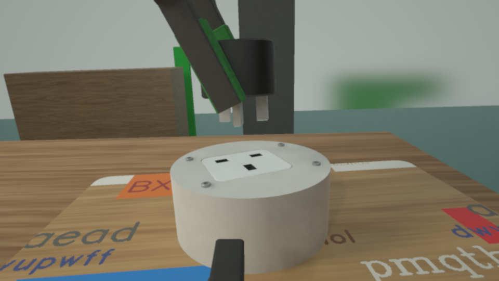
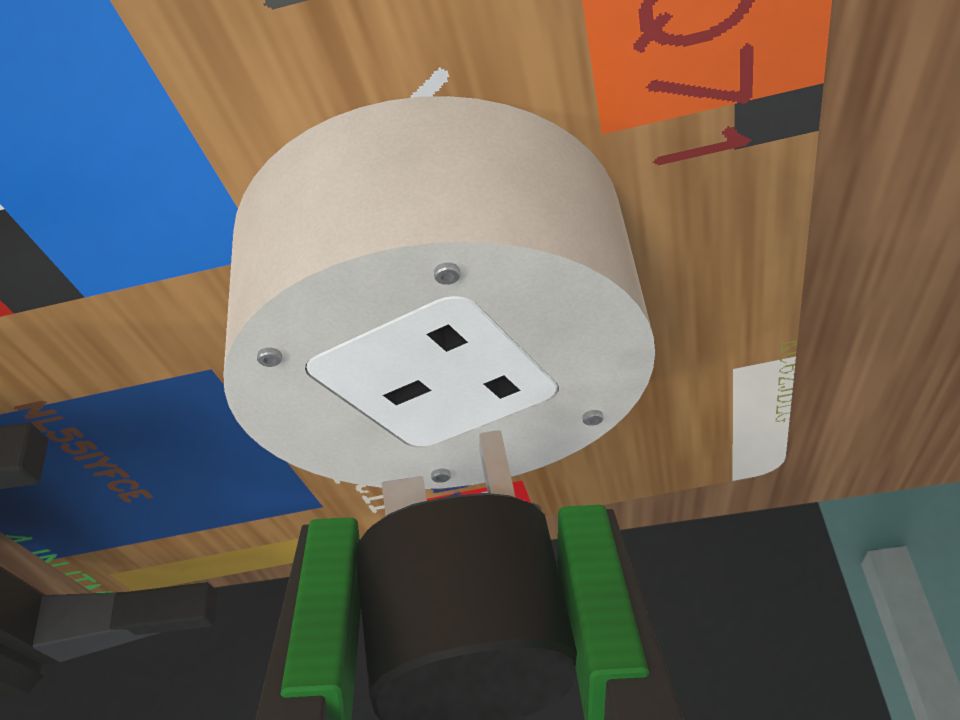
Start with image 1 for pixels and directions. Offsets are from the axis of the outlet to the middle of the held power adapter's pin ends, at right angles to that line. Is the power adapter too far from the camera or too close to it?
Too close to the camera, by 0.6 mm.
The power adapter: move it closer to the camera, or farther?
Farther
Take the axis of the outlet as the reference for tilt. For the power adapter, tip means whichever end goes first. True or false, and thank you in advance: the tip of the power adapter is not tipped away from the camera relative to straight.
True
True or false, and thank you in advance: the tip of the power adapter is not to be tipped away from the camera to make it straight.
False
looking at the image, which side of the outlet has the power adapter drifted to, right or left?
left
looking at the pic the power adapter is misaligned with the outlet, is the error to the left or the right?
to the left
